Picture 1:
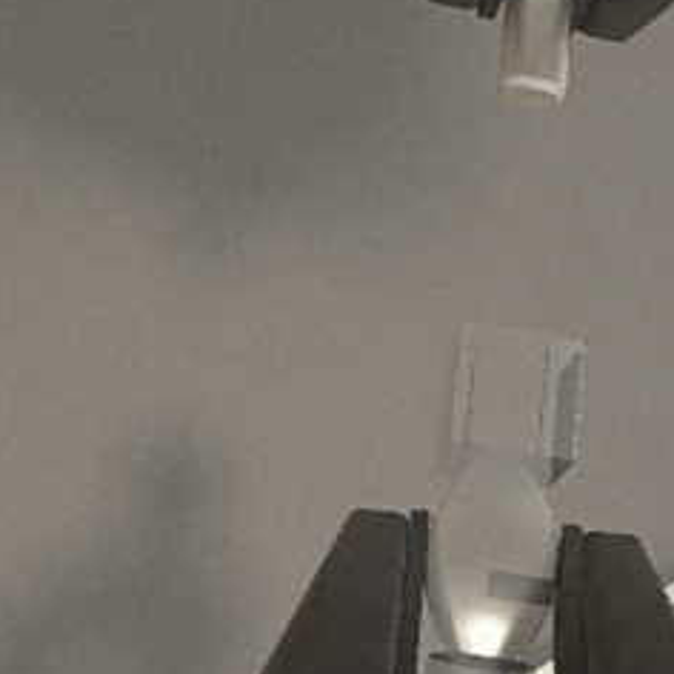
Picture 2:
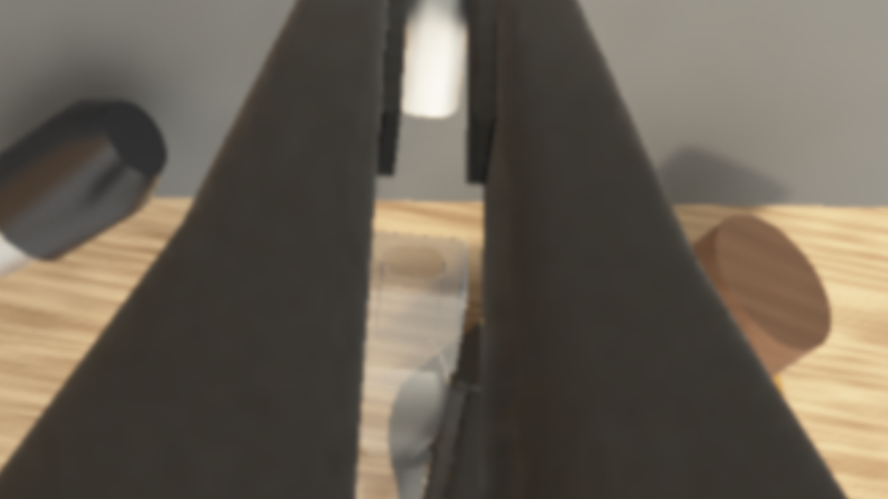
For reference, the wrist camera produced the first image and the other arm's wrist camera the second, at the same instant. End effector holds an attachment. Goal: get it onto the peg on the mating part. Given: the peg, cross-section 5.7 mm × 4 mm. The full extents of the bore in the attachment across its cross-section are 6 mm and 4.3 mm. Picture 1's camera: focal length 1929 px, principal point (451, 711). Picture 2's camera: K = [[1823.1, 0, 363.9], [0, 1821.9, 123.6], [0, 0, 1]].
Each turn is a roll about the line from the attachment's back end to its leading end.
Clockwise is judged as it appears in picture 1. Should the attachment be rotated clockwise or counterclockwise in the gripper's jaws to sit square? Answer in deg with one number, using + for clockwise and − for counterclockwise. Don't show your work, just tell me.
-10.4
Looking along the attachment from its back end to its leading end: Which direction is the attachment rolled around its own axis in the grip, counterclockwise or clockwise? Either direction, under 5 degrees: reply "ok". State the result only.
clockwise
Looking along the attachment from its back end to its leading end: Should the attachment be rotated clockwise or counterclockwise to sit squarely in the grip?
counterclockwise
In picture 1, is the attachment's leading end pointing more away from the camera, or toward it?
away
